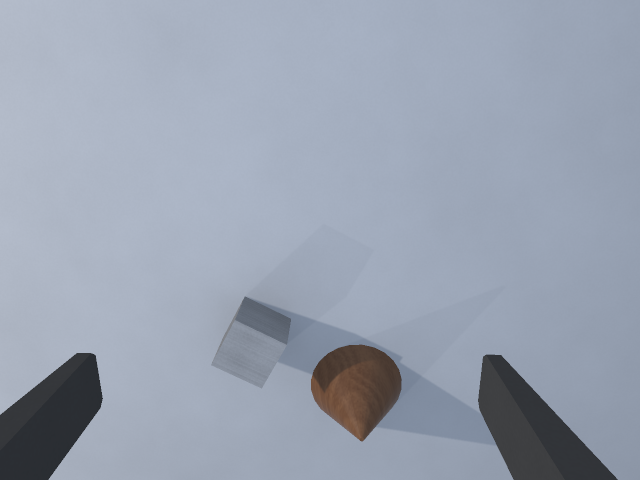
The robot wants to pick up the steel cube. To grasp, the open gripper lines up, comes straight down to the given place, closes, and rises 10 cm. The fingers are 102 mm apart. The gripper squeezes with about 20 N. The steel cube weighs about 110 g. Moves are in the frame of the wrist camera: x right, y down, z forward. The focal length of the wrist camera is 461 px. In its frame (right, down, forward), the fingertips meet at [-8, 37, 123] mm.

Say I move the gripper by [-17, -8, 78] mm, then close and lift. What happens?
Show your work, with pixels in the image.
Open fingertips: [145, 305] and [378, 306]
Their height above the table: 12 mm
Way in: clear.
The fingers overlap it by 12 mm from their tips.
They meet a corner or a slope.
That's too steep for friction to hold.
Answer: It slips out as the fingers close.

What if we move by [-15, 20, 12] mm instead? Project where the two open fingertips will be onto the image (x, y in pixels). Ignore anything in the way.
[68, 433] and [415, 435]
